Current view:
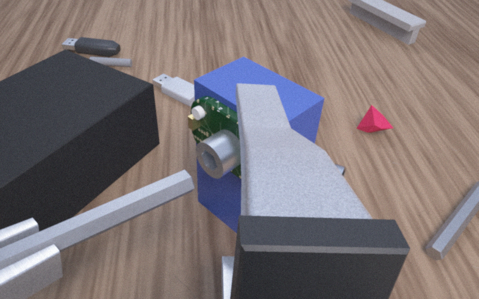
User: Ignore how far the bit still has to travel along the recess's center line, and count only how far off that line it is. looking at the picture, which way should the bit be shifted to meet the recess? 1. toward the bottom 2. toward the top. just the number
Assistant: 2
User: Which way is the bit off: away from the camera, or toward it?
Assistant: toward
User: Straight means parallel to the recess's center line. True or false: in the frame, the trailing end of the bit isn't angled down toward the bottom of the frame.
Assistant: True
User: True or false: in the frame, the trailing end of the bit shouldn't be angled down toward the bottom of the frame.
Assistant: False
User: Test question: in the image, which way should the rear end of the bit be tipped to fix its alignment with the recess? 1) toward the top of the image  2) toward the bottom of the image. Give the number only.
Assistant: 2
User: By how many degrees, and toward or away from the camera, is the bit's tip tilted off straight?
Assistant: 4 degrees, toward the camera.
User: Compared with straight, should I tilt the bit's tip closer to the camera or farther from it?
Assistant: Farther from the camera.
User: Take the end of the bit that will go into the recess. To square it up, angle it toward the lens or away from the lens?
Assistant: Away from the lens
